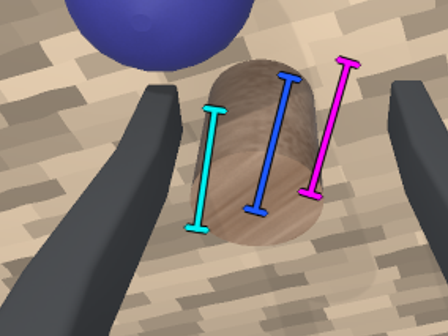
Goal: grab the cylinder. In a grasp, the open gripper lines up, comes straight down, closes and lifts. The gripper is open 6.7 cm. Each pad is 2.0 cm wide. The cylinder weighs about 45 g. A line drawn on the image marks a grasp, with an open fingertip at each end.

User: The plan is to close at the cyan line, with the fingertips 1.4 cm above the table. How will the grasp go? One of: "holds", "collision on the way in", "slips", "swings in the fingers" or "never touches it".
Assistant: collision on the way in
